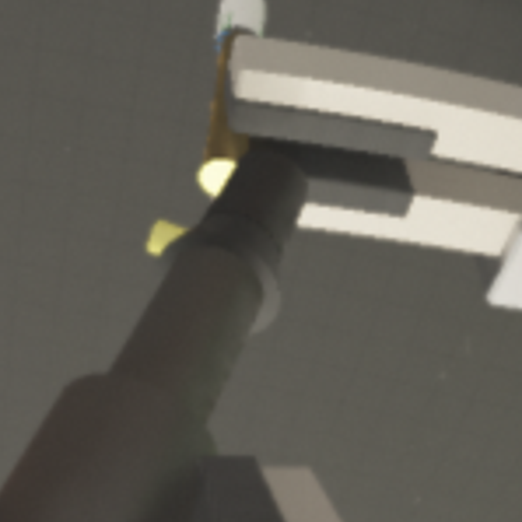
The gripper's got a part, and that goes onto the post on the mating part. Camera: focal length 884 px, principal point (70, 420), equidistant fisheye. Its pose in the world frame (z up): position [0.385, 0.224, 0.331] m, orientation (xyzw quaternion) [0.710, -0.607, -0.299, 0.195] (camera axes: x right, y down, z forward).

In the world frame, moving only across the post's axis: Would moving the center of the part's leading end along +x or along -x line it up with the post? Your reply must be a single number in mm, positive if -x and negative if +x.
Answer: 10
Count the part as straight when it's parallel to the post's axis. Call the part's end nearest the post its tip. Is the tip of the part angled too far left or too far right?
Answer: Too far right
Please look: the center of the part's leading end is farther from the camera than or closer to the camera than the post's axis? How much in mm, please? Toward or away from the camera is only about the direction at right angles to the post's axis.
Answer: 9 mm closer
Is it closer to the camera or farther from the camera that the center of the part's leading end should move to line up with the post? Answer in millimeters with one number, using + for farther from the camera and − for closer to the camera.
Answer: 9
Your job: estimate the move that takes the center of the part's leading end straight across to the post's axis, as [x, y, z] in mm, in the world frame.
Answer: [-9.9, 7.8, -2.0]
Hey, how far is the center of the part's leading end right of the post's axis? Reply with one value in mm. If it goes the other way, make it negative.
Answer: 9
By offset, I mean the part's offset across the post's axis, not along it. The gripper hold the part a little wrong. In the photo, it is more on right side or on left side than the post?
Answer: Right side
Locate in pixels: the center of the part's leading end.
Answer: (269, 184)
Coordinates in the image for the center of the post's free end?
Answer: (222, 178)
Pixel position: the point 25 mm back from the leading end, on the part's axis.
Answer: (225, 269)
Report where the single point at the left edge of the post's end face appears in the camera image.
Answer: (201, 176)
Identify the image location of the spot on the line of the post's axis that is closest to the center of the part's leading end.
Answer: (217, 219)
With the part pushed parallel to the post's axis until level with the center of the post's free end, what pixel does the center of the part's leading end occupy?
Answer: (272, 144)
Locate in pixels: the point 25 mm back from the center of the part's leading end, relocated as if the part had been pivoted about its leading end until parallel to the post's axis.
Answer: (263, 277)
